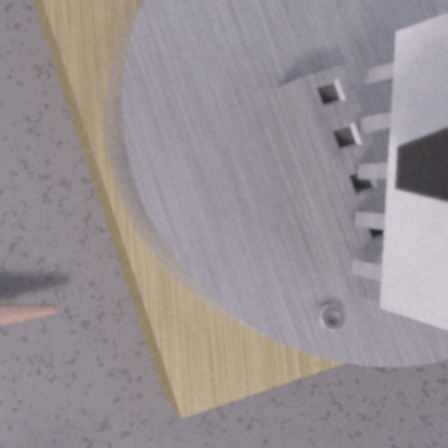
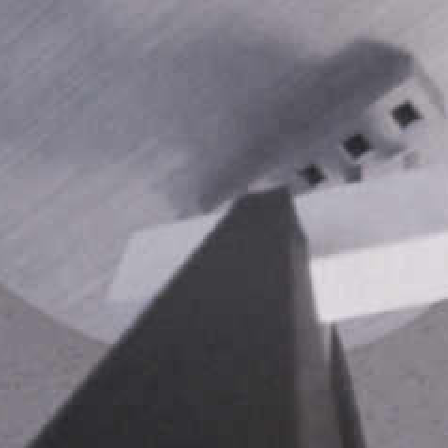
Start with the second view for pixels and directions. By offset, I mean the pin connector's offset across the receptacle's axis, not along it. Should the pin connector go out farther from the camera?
No

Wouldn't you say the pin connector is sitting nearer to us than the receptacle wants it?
No

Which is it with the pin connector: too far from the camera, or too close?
Too far from the camera, 0.9 mm.

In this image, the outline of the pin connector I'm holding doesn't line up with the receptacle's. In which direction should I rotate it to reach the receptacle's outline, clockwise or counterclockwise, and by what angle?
Counterclockwise, 23°.

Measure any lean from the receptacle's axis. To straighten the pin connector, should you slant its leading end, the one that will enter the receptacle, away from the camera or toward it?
toward

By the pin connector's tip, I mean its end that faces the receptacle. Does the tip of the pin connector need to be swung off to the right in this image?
Yes.

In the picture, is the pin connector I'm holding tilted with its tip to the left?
Yes

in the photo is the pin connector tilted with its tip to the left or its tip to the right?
left

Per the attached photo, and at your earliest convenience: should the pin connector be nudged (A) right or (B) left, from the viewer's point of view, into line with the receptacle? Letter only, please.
A

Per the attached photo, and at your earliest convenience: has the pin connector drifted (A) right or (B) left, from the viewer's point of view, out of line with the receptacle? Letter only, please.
B
